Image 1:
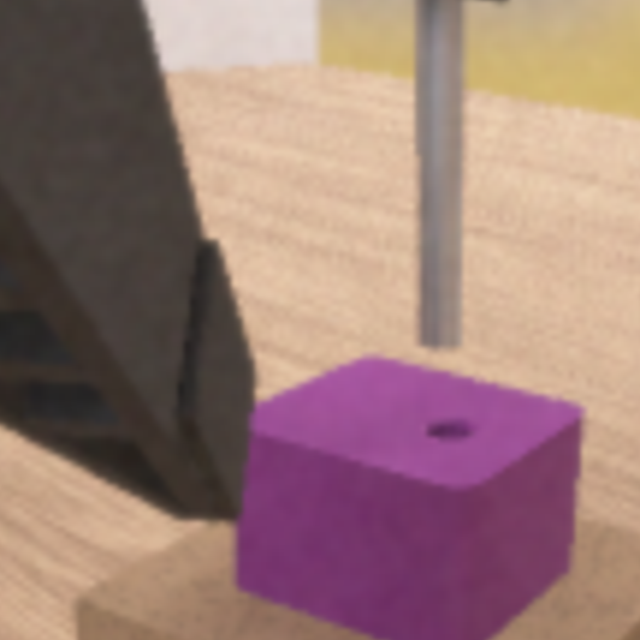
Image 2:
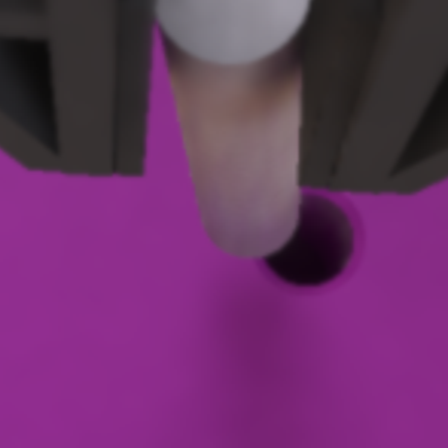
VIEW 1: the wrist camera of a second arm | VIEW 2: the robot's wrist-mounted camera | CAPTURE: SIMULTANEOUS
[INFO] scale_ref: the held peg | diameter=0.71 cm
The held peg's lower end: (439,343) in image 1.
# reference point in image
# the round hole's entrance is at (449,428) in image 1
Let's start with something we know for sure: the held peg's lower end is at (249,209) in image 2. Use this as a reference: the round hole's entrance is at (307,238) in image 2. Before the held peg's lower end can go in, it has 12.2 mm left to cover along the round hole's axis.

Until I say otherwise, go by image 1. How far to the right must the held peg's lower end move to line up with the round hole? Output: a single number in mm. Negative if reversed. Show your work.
Tip at (439,343), round hole at (449,428)
Gap along the axis ≈ 12.2 mm
Pushed straight in, it lands at (436,417)
Its miss has a component of 13.3 px to the left
Scale that way ≈ 6.25 px/mm
Offset = 13.3 / 6.25 = 2.1 mm
Final answer: 2.1

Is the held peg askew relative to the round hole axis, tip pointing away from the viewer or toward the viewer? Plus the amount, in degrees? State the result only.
4° toward

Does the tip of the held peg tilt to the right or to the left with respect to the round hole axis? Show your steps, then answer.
Tip at (439,343)
30 mm back along its center line: (440,144)
If it were straight, that would be at (447,146)
The difference has a component of 7.1 px to the left
At about 6.74 px/mm, that's 7.1 / 6.74 = 1.1 mm
Its top leans asin(1.1 / 30) = 2° that way, so its tip points to the right
Final answer: Right

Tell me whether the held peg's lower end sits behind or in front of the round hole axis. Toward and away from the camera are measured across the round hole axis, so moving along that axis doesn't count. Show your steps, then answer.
Tip at (439,343), round hole at (449,428)
Gap along the axis ≈ 12.2 mm
Pushed straight in, it lands at (436,417)
Its miss has a component of 10.9 px away from the viewer
Scale that way ≈ 2.29 px/mm
Offset = 10.9 / 2.29 = 4.8 mm
Final answer: Behind
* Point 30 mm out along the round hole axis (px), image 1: (457,238)
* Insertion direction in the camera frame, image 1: [-0.05, 0.90, 0.43]
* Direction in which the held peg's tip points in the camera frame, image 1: [-0.01, 0.93, 0.37]
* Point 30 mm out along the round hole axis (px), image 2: (347,167)
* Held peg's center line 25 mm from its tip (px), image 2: (243,142)
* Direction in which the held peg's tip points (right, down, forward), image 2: [0.05, 0.19, 0.98]
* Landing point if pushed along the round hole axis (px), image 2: (240,235)
